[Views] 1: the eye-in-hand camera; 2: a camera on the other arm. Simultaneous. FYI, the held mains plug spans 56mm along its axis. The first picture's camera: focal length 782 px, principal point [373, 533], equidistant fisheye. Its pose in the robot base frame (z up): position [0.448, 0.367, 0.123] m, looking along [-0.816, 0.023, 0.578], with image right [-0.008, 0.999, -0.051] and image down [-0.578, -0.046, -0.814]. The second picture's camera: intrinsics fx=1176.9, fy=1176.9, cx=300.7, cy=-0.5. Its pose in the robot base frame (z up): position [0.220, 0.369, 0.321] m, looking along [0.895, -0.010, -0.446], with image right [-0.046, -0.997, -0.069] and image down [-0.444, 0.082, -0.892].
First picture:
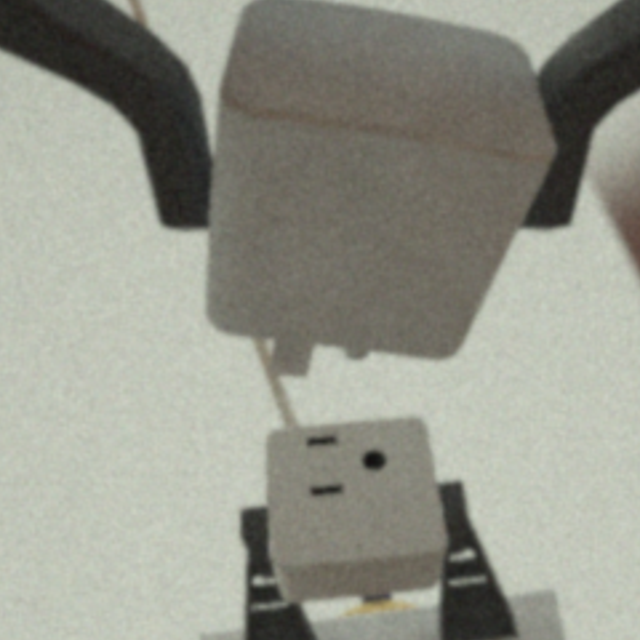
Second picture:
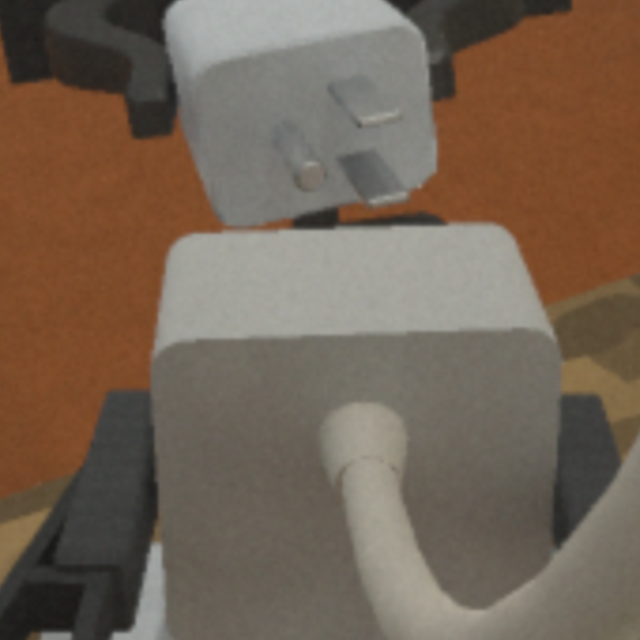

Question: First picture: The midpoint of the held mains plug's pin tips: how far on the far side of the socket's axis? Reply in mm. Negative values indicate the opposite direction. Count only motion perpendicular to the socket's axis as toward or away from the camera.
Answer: -3.2
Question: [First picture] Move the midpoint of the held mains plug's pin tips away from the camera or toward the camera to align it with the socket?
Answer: Away
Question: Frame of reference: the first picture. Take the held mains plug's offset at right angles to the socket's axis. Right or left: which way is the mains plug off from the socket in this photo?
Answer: It's off to the left.
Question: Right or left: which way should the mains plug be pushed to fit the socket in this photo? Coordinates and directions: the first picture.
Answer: It should be pushed to the right.
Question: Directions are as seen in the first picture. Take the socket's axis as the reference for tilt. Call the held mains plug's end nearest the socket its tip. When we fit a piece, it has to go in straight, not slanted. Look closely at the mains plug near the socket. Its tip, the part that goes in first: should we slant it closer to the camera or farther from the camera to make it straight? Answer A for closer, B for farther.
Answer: A
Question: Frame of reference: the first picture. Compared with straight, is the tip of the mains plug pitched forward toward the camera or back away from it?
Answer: The tip is pitched back away from the camera.
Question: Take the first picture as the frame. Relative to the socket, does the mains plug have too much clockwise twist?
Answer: Yes.
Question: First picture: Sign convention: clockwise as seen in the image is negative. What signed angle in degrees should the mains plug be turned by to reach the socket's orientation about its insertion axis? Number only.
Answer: 6
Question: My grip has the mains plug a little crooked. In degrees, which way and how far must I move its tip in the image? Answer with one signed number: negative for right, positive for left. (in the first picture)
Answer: -11°
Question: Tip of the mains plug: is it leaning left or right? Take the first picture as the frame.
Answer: Left.
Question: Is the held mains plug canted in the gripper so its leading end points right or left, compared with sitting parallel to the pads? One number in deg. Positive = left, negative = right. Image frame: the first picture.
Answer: +12
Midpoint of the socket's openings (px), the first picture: [347, 462]
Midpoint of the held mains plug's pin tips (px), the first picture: [320, 347]
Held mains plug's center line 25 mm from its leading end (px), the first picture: [345, 242]
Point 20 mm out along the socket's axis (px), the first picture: [344, 410]
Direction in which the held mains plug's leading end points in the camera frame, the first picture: [-0.20, 0.41, 0.89]
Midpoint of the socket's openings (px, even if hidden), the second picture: [346, 319]
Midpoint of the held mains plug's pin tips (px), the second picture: [350, 169]
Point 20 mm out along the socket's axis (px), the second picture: [335, 230]
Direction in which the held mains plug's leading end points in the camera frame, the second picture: [0.23, 0.24, -0.94]
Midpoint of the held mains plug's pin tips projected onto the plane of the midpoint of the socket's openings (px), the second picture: [380, 343]
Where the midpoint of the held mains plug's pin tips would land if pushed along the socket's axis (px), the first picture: [331, 476]
